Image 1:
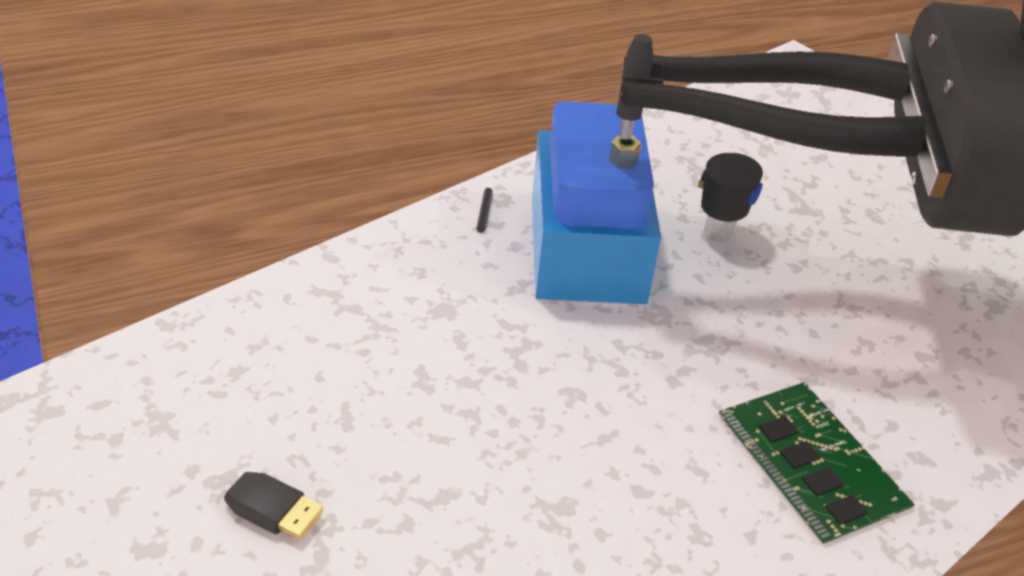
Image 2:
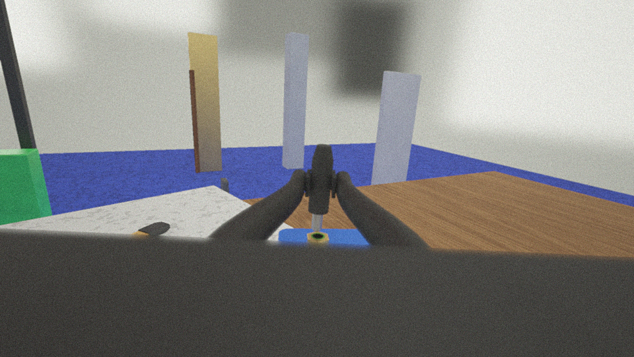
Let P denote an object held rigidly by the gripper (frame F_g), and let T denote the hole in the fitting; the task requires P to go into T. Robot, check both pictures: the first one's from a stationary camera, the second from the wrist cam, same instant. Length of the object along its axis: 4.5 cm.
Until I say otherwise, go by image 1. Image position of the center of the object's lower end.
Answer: [624, 136]
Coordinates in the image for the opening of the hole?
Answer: [626, 141]
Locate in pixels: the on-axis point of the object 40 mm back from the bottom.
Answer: [641, 49]
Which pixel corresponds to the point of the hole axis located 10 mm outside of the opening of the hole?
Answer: [630, 121]
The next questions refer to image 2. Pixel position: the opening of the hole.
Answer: [318, 236]
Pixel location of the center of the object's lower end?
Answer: [316, 229]
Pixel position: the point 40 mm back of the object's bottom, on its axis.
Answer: [323, 155]
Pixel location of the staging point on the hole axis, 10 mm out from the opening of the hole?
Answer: [319, 218]
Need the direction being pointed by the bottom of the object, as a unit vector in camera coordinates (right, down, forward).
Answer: [-0.08, 0.95, 0.30]
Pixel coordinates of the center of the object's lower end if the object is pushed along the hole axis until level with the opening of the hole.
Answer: [316, 234]
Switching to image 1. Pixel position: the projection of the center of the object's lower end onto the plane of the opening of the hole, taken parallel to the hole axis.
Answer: [623, 142]
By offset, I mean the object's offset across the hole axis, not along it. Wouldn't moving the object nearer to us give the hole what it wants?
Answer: No
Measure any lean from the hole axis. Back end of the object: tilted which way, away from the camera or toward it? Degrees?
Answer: Away from the camera, 2°
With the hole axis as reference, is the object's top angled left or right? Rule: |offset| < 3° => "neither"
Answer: neither
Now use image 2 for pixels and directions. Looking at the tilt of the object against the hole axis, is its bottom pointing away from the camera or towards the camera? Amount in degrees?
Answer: away, 1°
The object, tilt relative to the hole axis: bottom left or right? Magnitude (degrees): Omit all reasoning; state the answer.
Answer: left, 2°
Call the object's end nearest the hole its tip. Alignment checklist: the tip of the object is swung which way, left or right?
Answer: left
